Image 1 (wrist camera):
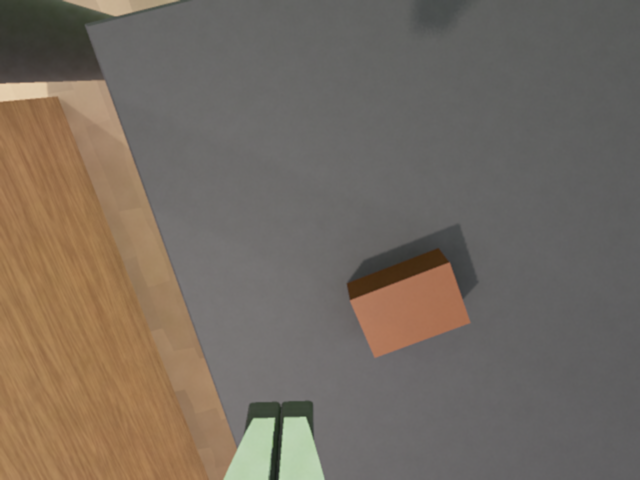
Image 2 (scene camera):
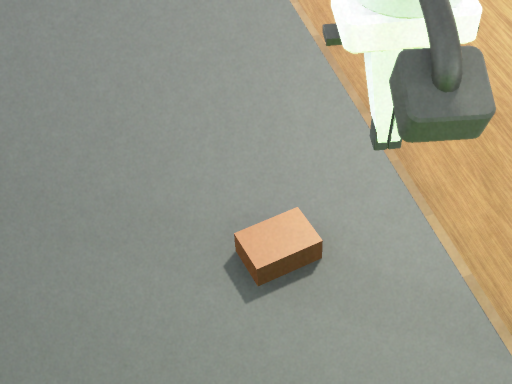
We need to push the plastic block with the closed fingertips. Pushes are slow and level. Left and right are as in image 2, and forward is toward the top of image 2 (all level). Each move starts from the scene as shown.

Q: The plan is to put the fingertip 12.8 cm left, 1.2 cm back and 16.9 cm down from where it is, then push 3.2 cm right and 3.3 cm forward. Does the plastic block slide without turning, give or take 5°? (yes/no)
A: yes

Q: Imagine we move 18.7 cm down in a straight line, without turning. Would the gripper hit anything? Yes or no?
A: Yes

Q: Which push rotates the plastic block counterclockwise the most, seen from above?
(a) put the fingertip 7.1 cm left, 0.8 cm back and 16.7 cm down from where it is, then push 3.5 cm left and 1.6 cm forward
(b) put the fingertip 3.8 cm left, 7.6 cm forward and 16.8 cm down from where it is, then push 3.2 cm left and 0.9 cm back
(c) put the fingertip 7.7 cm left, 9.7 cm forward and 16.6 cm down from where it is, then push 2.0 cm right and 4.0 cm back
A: (b)
